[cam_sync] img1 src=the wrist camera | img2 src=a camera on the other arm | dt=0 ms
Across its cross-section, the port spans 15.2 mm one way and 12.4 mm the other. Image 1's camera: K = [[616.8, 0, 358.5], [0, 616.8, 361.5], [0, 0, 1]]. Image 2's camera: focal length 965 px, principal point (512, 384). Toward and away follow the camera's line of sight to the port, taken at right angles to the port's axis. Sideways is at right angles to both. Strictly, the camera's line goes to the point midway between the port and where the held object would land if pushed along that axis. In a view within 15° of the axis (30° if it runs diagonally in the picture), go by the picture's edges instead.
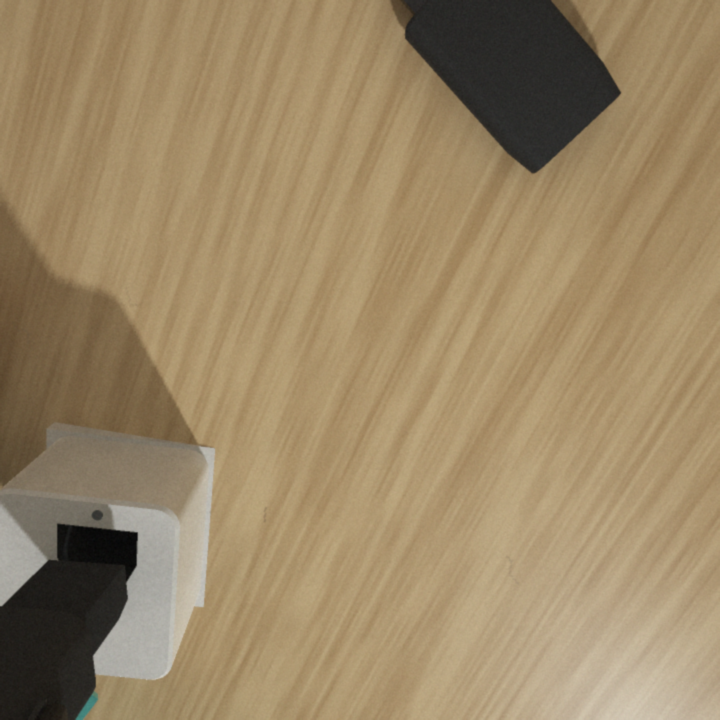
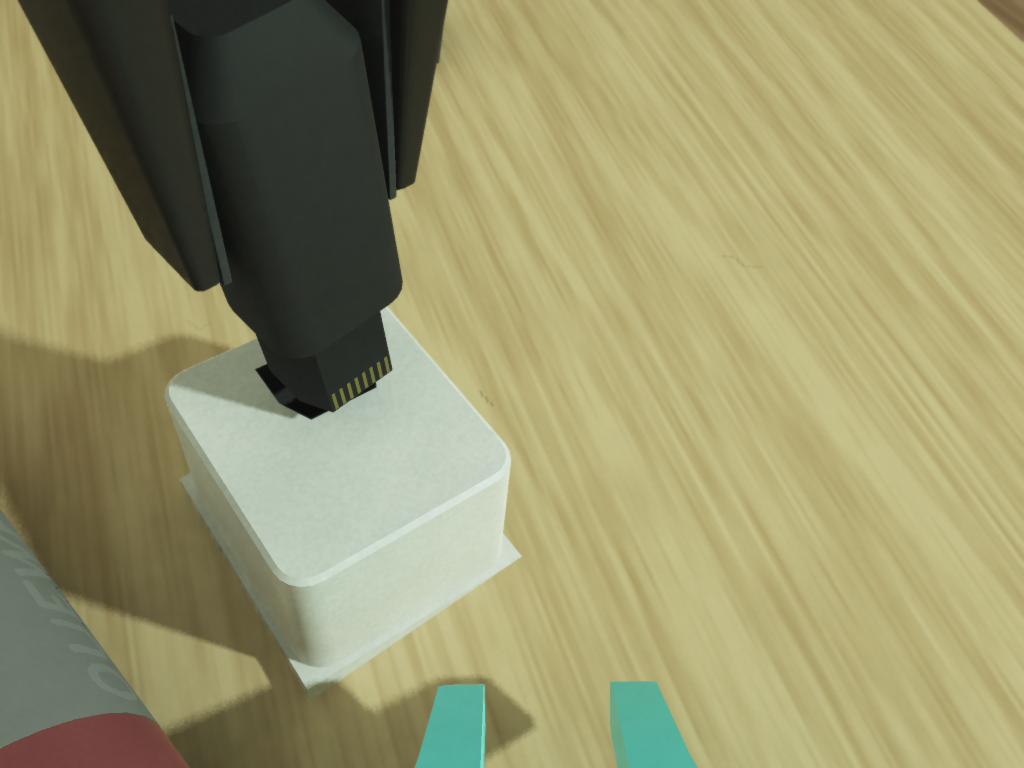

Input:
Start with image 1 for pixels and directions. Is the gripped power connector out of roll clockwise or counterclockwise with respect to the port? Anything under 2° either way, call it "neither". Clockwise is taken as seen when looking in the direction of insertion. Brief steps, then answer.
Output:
Across its tip, its midline runs from (53, 586) to (128, 592)
Matched to the port, that would run from (52, 582) to (128, 596)
So it's rolled about 7° counterclockwise
Answer: Counterclockwise

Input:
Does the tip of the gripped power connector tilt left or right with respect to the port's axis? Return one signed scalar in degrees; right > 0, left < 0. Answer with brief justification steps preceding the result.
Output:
Tip at (90, 589)
20 mm back along its center line: (23, 669)
If it were straight, that would be at (37, 671)
The difference has a component of 12.7 px left
At about 6.59 px/mm, that's 12.7 / 6.59 = 1.9 mm
Its rear end leans asin(1.9 / 20) = 5° that way, so its tip points right
Answer: 5

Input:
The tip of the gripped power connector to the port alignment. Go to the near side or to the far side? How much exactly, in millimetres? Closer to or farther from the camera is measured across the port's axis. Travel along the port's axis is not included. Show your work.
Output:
Image 1: tip at (90, 589), port at (97, 556)
Image 2: tip at (337, 366), port at (322, 374)
Let g be the gap along the axis, d the offset away from image 1's camera, and s the offset to the right in image 1
s ≈ 2.4 mm
In image 1 it looks 5.4 mm out along the axis: 0.63 g + 0.78 d - 0.01 s = 5.4
In image 2 it looks 0.9 mm out along the axis: 0.64 g - 0.77 d - 0.05 s = 0.9
Solving: g = 5.1 mm, d = 2.9 mm
Answer: 2.9 mm to the near side

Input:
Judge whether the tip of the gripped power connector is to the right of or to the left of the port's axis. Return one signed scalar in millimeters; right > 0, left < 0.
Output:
2.4
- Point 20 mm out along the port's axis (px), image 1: (47, 628)
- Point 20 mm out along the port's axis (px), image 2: (309, 276)
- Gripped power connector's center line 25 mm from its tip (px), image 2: (301, 242)
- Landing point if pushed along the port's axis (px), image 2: (340, 389)
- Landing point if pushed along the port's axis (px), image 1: (100, 573)

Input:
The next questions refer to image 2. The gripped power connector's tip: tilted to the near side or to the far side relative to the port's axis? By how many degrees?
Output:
3° to the far side

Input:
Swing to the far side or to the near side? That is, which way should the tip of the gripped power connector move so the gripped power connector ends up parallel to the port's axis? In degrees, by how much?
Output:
3° to the near side
